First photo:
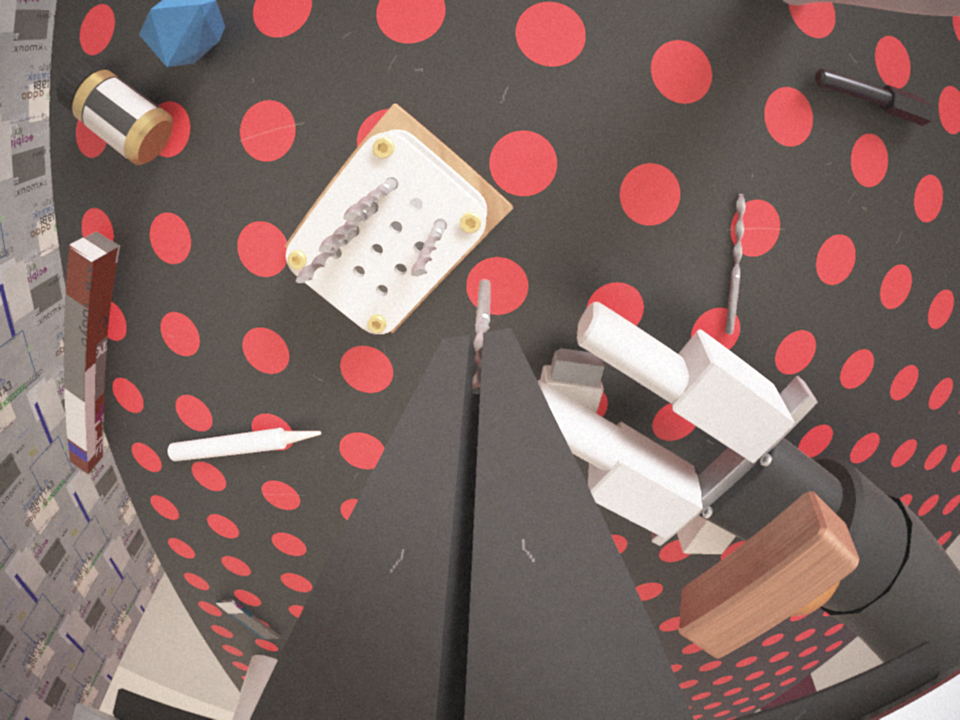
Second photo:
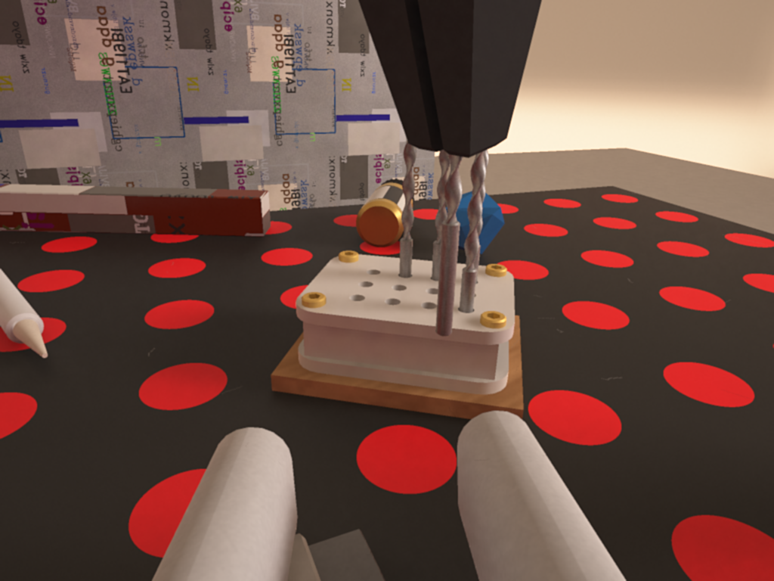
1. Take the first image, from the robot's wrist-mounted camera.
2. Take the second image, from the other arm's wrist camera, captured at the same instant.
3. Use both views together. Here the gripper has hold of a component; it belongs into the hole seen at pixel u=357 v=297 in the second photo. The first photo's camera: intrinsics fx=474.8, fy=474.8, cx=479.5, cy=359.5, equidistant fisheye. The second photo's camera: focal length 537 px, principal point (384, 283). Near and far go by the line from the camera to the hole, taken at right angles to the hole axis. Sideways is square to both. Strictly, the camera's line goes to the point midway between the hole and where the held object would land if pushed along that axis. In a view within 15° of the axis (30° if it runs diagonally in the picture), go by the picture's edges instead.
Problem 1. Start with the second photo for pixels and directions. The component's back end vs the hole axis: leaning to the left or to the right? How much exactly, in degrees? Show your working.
Leading end at (443, 333)
30 mm back along its center line: (452, 204)
If it were straight, that would be at (452, 203)
The difference has a component of 0.6 px to the left
At about 4.89 px/mm, that's 0.6 / 4.89 = 0.1 mm
Its back end leans asin(0.1 / 30) = 0° that way
=> 0 deg

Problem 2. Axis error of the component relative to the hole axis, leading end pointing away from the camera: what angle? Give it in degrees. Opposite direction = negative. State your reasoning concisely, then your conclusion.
Leading end at (443, 333)
30 mm back along its center line: (452, 204)
If it were straight, that would be at (452, 203)
The difference has a component of 0.4 px nearer to the camera
At about 1.29 px/mm, that's 0.4 / 1.29 = 0.3 mm
Its back end leans asin(0.3 / 30) = 1° that way, so its leading end points further from the camera
=> 1

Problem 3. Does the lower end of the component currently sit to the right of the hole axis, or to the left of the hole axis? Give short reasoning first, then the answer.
Leading end at (443, 333), hole at (357, 297)
Gap along the axis ≈ 4.0 mm
Pushed straight in, it lands at (442, 348)
Its miss has a component of 86.0 px to the right
Scale that way ≈ 3.95 px/mm
Offset = 86.0 / 3.95 = 21.8 mm
=> Right

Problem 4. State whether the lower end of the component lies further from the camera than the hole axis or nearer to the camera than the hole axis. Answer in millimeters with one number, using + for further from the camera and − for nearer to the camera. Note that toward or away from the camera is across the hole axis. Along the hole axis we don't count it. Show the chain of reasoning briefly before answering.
The second photo: leading end at (443, 333), hole at (357, 297)
The first photo: leading end at (484, 284), hole at (381, 290)
Let g be the gap along the axis, d the offset away from the second photo's camera, and s the offset to the right in the second photo
s ≈ 21.8 mm
In the second photo it looks -8.0 mm out along the axis: 0.91 g + 0.41 d - 0.03 s = -8.0
In the first photo it looks 26.6 mm across the axis (right is positive): -1.0 d = 26.6
Solving: g = 3.9 mm, d = -26.6 mm
=> -26.6
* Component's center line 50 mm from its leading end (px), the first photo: (480, 368)
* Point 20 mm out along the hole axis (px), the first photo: (367, 316)
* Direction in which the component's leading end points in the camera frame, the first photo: [0.03, -0.51, 0.86]
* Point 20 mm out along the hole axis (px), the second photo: (357, 228)
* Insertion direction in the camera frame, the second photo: [-0.02, 0.92, 0.39]
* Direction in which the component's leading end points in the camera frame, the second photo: [-0.02, 0.92, 0.40]
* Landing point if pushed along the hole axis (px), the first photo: (485, 279)
